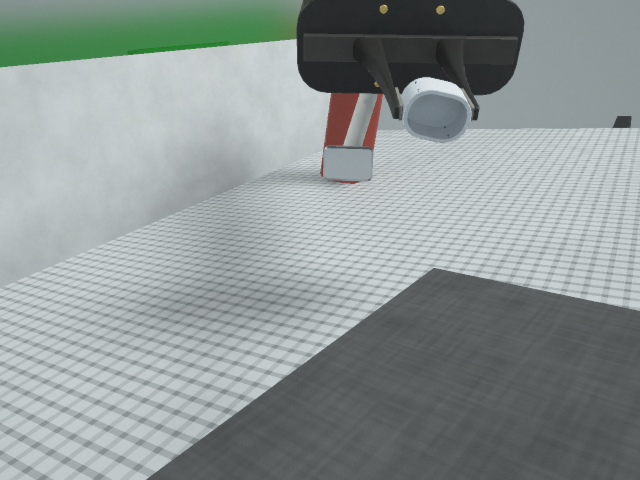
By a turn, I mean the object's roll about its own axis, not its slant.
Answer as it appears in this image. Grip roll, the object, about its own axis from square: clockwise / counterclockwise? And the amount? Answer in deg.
12 deg clockwise

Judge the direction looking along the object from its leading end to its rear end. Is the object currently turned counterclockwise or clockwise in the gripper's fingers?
clockwise
